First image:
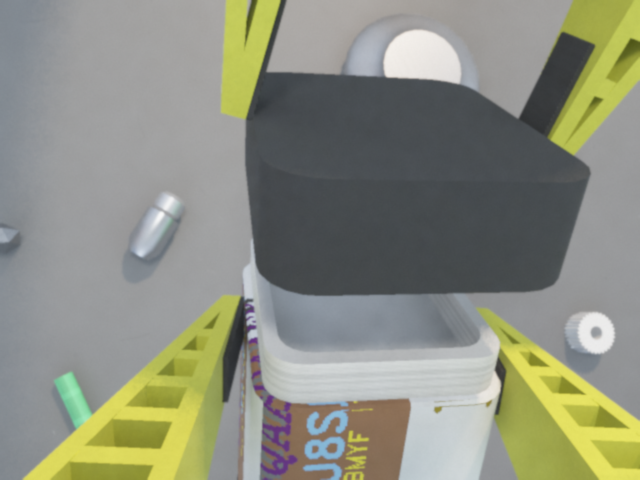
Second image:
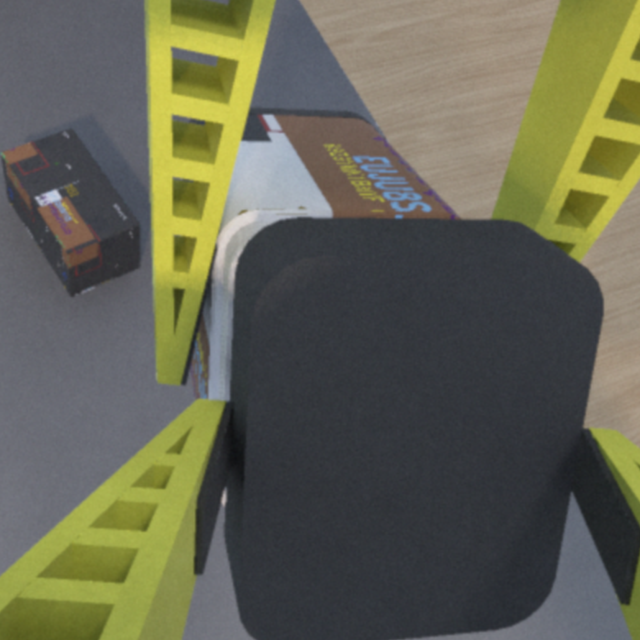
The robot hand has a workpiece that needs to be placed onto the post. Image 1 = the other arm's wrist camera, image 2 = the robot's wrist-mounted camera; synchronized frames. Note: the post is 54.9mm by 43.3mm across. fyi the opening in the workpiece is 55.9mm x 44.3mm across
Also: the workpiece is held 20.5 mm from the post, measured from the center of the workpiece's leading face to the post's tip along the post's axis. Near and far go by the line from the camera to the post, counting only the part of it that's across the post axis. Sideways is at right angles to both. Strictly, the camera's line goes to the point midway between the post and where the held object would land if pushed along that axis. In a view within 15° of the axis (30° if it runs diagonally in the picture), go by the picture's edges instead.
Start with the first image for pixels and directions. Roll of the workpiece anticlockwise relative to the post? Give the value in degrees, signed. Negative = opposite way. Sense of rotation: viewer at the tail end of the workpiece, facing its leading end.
0

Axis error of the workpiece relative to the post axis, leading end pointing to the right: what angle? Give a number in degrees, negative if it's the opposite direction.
-1

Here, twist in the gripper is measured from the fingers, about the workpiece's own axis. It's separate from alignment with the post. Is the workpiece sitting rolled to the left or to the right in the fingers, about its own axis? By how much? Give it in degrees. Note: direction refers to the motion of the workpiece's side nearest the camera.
0°

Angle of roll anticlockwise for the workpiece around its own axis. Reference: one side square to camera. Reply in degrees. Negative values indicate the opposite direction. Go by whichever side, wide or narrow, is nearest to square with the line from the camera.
17

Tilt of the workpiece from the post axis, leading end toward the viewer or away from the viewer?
Away

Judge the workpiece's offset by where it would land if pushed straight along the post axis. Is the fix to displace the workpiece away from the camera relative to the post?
Yes

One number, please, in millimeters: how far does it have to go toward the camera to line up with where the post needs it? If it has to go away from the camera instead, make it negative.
-7.7 mm

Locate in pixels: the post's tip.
(359, 283)

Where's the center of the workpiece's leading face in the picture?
(378, 206)

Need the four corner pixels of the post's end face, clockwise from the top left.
(249, 230), (417, 231), (512, 356), (266, 366)

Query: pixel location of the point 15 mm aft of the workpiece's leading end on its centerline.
(388, 128)

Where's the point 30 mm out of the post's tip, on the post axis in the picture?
(375, 145)

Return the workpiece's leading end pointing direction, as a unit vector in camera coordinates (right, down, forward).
[-0.08, 0.89, 0.45]

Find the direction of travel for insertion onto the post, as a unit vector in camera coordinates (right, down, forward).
[-0.08, 0.91, 0.40]

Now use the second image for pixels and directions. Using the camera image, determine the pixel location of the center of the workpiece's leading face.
(384, 405)

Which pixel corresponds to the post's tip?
(348, 385)

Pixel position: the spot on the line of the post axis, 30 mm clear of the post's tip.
(393, 484)

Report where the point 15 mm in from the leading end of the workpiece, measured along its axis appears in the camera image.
(413, 454)

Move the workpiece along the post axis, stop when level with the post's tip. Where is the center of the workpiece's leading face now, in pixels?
(354, 344)

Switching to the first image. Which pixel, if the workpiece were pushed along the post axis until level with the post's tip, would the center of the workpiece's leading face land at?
(366, 302)

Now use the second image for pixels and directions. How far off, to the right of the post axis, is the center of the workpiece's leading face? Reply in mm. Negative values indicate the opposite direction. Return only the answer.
3.9

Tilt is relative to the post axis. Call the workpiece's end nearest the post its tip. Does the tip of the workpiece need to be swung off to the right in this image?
Yes.

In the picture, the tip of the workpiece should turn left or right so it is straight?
right
